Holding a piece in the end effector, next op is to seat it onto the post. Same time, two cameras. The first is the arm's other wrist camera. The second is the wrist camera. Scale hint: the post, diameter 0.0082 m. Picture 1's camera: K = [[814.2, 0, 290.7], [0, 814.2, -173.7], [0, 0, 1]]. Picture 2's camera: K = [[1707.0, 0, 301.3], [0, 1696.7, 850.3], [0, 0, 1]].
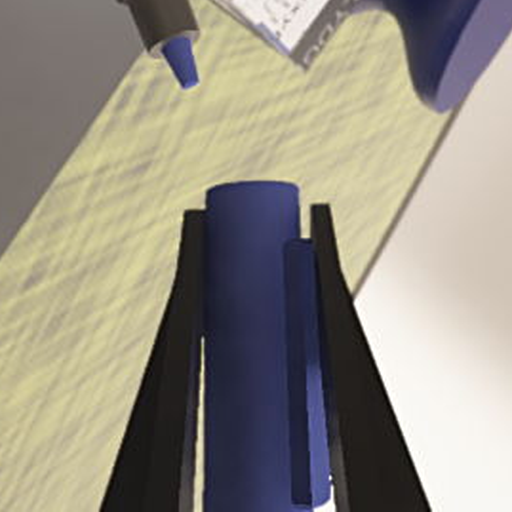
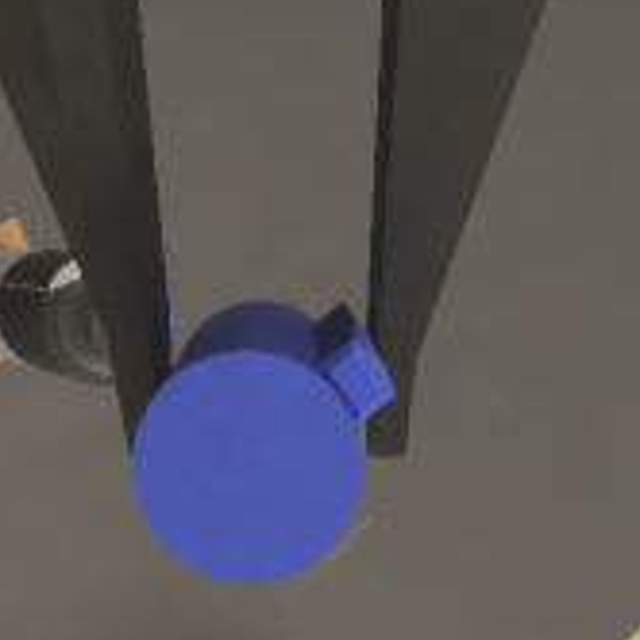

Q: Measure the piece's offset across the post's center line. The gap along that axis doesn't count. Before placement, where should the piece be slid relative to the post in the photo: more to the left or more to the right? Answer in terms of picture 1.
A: It should be slid more to the left.
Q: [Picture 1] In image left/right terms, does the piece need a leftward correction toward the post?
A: Yes
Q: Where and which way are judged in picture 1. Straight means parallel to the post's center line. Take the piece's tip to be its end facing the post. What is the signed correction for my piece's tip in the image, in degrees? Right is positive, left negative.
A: -22°
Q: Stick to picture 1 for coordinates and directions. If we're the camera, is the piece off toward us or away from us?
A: away from us
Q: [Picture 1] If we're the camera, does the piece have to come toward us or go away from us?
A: toward us
